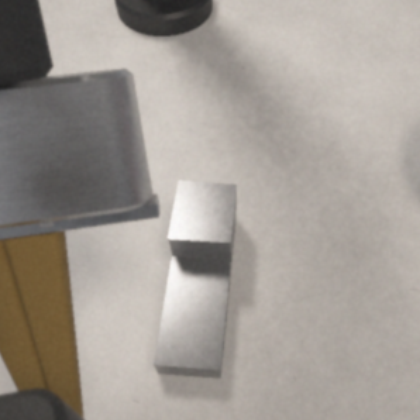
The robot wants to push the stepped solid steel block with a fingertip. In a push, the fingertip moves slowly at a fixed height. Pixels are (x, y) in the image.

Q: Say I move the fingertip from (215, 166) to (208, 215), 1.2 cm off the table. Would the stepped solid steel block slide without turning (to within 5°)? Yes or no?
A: Yes
